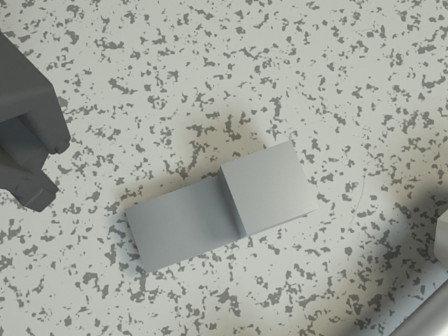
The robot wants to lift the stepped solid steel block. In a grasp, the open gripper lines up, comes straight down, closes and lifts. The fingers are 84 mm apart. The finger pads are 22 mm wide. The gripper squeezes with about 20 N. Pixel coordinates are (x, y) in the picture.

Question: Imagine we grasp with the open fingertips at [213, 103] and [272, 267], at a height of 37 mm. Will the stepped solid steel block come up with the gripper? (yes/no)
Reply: yes
